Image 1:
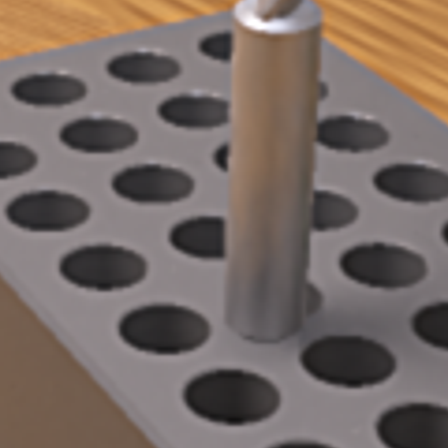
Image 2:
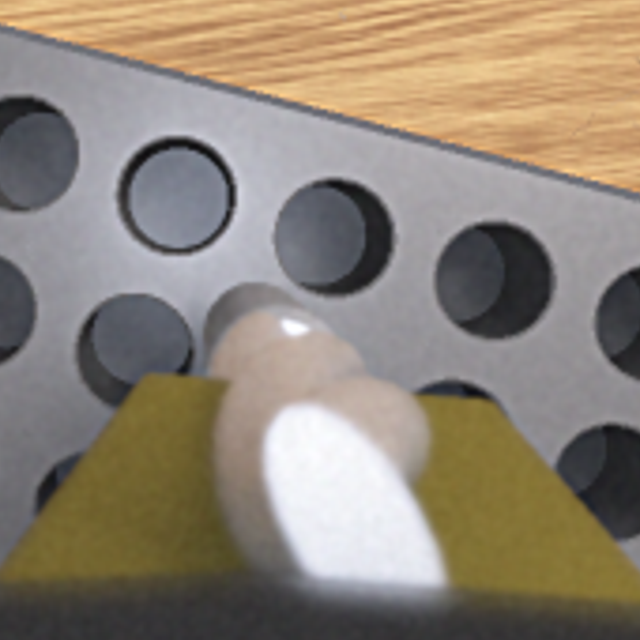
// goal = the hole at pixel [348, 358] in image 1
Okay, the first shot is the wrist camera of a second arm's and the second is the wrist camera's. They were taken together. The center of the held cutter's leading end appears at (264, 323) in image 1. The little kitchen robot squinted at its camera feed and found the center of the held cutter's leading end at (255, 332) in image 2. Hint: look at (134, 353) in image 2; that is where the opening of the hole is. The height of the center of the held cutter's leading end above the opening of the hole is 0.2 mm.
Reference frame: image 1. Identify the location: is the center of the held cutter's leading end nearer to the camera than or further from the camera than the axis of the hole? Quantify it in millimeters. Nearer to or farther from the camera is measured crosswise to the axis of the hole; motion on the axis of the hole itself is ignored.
further, 7 mm

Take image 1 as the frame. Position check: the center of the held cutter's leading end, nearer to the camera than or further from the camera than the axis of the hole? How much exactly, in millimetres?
further, 7 mm
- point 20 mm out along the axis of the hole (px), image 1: (357, 230)
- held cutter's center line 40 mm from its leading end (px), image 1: (276, 62)
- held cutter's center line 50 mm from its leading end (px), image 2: (280, 381)
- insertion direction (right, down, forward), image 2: [0.04, 0.01, 1.00]
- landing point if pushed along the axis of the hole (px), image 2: (255, 332)
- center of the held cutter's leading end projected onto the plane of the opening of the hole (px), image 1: (264, 324)
